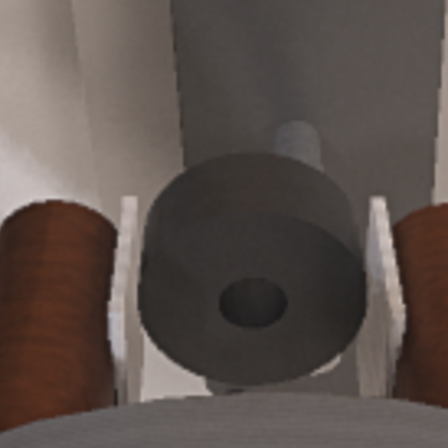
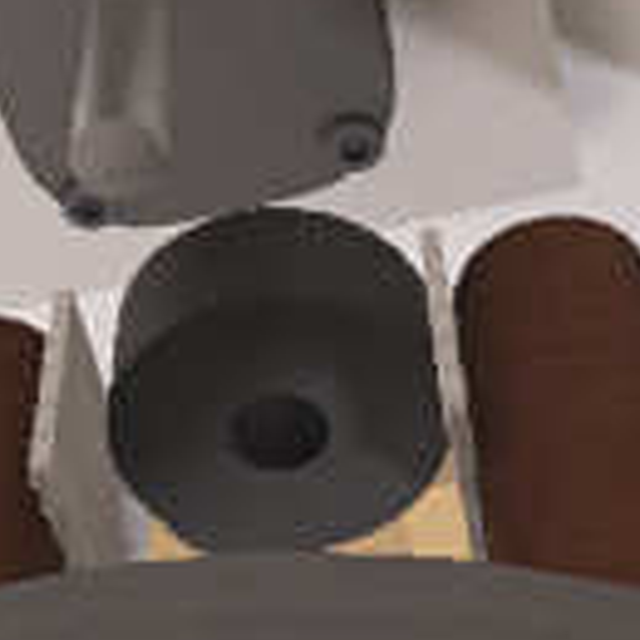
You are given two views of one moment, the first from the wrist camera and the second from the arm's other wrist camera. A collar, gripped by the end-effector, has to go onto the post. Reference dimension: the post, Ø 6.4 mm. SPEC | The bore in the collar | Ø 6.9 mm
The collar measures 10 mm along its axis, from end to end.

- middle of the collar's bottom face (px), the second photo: (277, 336)
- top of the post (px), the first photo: (313, 354)
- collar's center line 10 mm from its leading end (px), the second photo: (279, 430)
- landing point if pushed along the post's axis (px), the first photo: (251, 238)
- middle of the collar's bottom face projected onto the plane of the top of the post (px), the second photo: (277, 335)

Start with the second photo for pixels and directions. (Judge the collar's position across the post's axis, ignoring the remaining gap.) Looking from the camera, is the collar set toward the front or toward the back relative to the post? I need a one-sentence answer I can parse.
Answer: It is set toward the back.

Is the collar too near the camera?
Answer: No
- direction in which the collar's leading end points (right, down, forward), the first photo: [-0.01, -0.59, 0.81]
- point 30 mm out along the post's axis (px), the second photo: (83, 471)
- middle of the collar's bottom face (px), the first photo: (251, 239)
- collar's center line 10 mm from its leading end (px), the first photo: (252, 302)
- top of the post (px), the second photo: (117, 159)
